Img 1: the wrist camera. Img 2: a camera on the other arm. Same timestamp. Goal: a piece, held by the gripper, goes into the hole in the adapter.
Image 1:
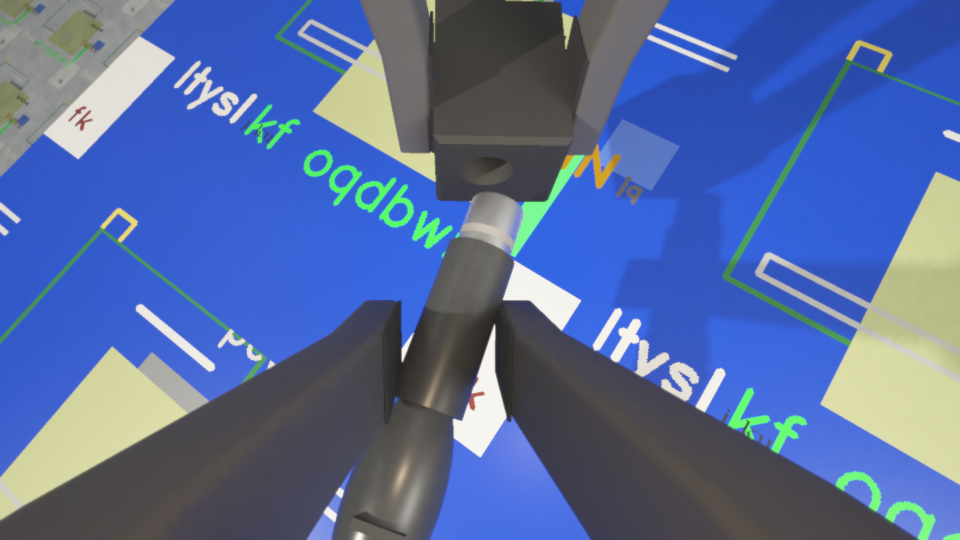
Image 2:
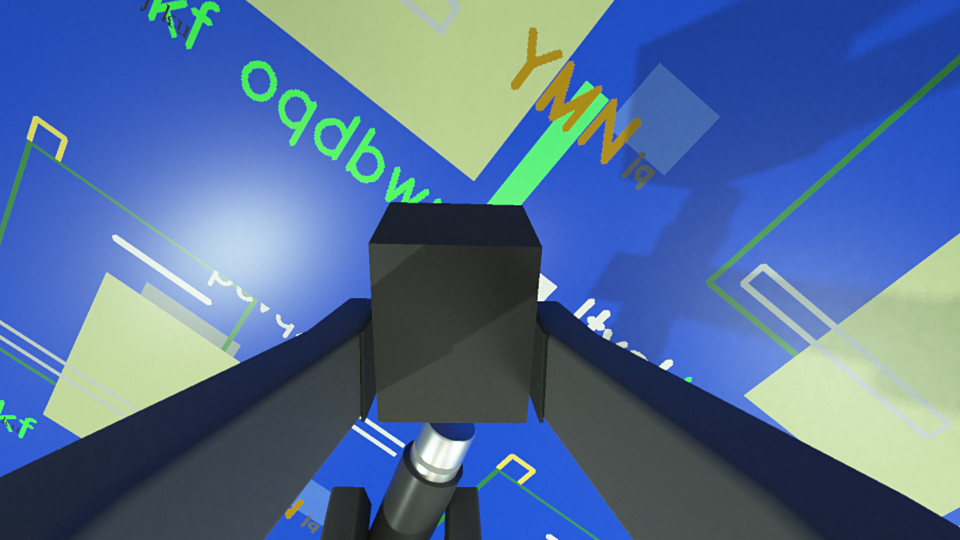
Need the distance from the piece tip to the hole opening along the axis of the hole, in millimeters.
10.8

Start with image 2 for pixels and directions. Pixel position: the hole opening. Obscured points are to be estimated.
x=440, y=389

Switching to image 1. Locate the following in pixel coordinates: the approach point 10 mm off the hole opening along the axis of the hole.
x=487, y=203

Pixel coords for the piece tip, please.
x=498, y=206

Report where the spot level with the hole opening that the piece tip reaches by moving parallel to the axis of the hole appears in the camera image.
x=497, y=171

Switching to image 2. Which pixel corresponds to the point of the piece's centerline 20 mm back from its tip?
x=427, y=474

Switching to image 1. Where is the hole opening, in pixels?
x=486, y=171

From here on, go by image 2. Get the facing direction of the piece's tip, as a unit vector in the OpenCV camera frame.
[0.37, -0.86, -0.35]

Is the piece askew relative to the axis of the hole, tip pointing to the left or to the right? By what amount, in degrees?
20 degrees right

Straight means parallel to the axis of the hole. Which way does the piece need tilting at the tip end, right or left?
Left

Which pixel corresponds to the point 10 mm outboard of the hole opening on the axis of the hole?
x=440, y=419

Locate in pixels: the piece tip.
x=451, y=422

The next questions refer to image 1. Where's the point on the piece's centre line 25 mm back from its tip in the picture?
x=469, y=288

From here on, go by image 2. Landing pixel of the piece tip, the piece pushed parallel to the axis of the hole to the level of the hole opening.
x=452, y=390

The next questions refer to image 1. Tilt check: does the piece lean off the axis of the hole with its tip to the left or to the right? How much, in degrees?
20 degrees right

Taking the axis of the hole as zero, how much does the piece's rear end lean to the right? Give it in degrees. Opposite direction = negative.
-20
